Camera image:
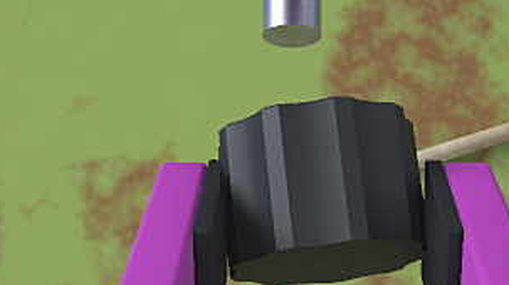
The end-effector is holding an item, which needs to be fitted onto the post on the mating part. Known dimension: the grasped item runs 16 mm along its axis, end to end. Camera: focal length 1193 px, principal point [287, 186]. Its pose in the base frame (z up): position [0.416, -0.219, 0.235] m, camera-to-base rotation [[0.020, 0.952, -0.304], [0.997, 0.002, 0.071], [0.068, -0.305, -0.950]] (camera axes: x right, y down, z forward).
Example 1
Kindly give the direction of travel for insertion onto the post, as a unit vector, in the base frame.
[-1.00, 0.02, 0.03]

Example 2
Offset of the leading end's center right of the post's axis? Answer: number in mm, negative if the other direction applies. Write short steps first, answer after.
Leading end at [313, 130], post at [291, 36]
Gap along the axis ≈ 10.4 mm
Pushed straight on, it lands at [313, 47]
Its miss has a component of 21.8 px right
Scale that way ≈ 8.52 px/mm
Offset = 21.8 / 8.52 = 2.6 mm
Answer: +2.6

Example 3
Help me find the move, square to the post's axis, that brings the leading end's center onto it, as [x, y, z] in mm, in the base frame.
[0.0, -2.8, 3.2]

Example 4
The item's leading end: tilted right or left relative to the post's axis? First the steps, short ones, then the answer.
Leading end at [313, 130]
10 mm back along its center line: [323, 213]
If it were straight, that would be at [313, 213]
The difference has a component of 9.8 px right
At about 8.78 px/mm, that's 9.8 / 8.78 = 1.1 mm
Its back end leans asin(1.1 / 10) = 6° that way, so its leading end points left
Answer: left

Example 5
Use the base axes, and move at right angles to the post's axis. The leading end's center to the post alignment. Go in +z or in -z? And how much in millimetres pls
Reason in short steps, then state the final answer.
Move right ≈ -2.6 mm, along [0.03, 1.00, 0.08]
Move away from the camera ≈ -3.4 mm, along [-0.02, 0.08, -1.00]
z: -2.6 × 0.08 + -3.4 × -1.0 = 3.2 mm
Answer: +z, 3.2 mm

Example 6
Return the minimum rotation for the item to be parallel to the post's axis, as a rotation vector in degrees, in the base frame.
[0, 0, -6]

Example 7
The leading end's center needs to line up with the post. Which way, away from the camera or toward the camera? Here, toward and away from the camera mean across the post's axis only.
toward

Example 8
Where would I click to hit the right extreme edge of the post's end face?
[321, 36]

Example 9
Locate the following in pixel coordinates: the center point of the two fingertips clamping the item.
[324, 217]

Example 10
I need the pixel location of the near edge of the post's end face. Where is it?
[291, 24]

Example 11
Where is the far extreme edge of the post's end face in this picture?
[292, 47]

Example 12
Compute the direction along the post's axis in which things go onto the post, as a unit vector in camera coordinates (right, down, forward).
[0.01, -0.96, 0.28]
